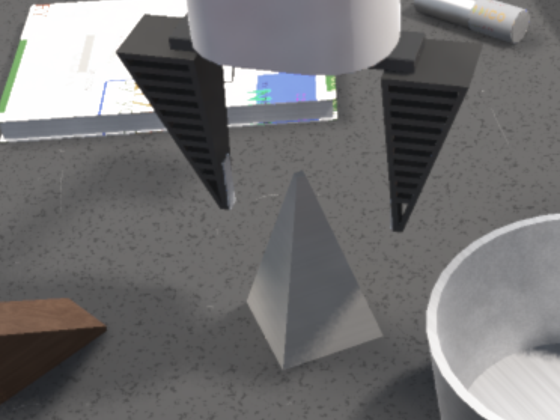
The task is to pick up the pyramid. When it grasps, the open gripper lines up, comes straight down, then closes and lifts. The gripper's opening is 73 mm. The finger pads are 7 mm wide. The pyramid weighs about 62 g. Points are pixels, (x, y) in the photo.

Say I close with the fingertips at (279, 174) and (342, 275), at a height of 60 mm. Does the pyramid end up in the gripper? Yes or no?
Yes
